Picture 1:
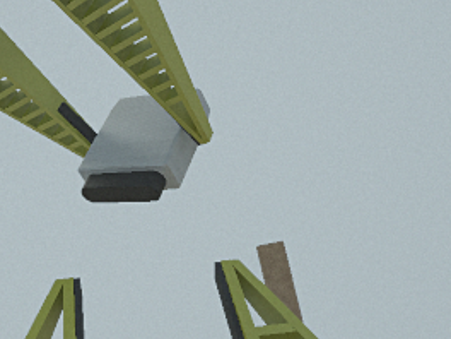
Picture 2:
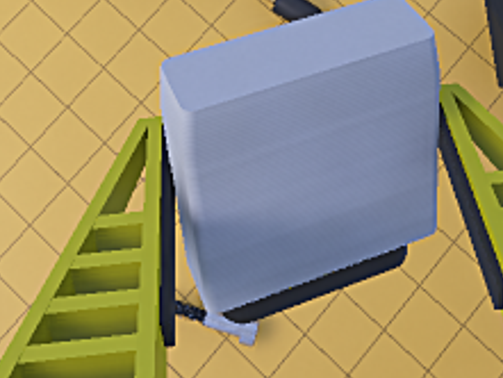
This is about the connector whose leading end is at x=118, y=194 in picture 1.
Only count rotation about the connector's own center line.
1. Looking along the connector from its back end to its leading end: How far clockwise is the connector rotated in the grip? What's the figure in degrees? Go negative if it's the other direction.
-16.6
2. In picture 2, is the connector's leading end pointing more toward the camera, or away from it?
away
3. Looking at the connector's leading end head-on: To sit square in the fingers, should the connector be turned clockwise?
no
